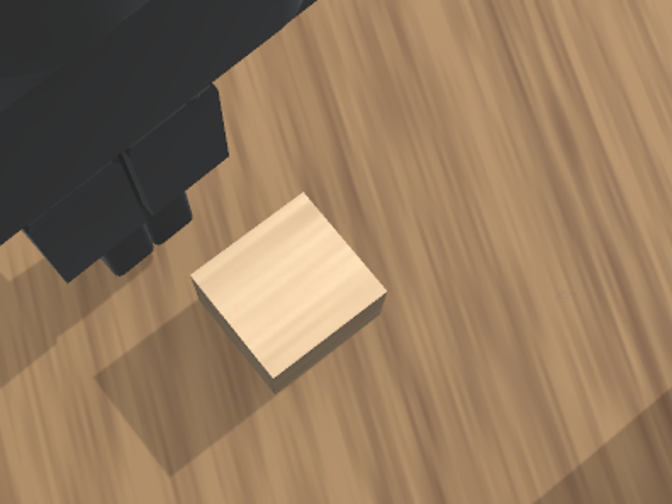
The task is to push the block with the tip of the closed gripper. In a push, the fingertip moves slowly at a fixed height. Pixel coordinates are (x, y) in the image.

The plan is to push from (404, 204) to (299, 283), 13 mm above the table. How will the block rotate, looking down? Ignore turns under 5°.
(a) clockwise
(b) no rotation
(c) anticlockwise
b
